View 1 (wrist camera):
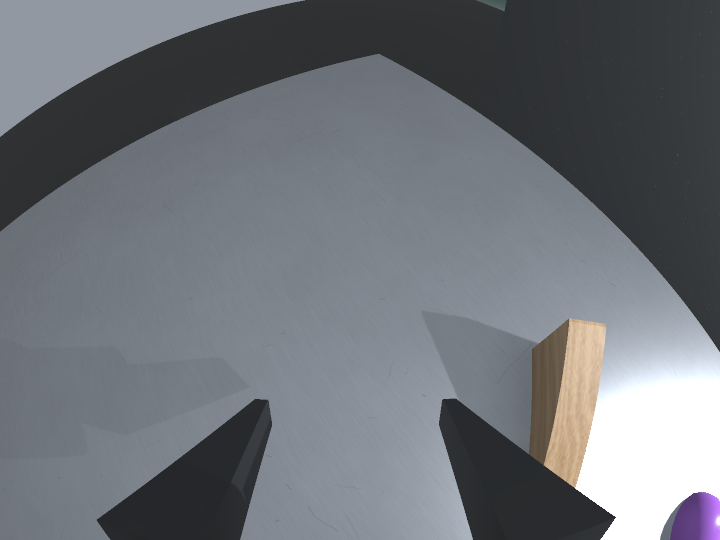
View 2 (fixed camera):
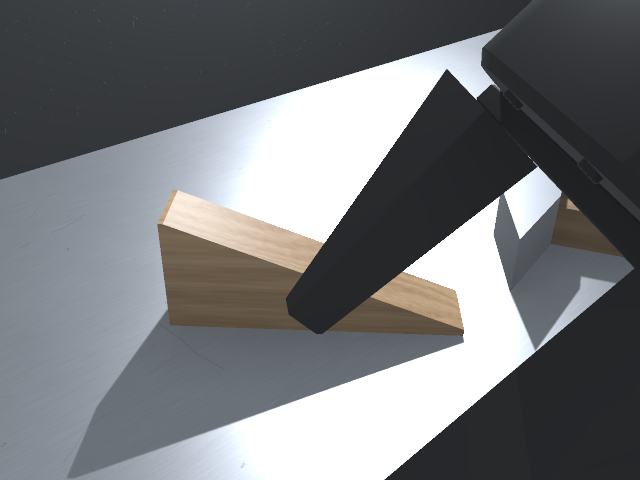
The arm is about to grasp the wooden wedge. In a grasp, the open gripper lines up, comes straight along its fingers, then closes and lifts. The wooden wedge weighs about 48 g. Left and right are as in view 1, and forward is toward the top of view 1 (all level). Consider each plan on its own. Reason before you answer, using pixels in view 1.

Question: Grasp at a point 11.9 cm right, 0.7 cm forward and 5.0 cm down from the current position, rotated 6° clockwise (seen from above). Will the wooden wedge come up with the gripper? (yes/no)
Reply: Open fingertips: (506, 400) and (597, 396)
Their height above the table: 1.0 cm
Way in: clear.
The fingers overlap it by 2.9 cm from their tips.
Width at the pads: 2.8 cm
Once gripped, the pads press on it head-on.
Weight: about 48 g
Center of mass: (562, 407)
The pads can hold that.
Answer: yes

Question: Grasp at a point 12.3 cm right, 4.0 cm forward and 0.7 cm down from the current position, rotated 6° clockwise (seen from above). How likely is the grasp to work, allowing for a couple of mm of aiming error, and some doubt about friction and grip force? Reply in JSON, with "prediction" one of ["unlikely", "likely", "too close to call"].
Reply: Open fingertips: (535, 317) and (630, 322)
Their height above the table: 5.3 cm
Way in: clear.
Between the pads: nothing. They close 0.2 cm short of it.
Answer: {"prediction": "unlikely"}
